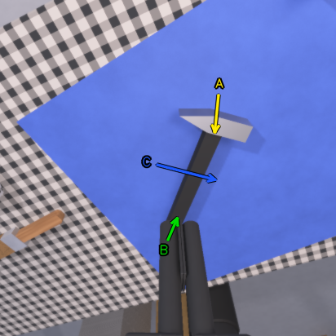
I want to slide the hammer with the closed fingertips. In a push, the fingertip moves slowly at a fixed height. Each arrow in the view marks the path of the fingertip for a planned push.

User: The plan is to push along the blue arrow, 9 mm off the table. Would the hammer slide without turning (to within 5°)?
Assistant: No.
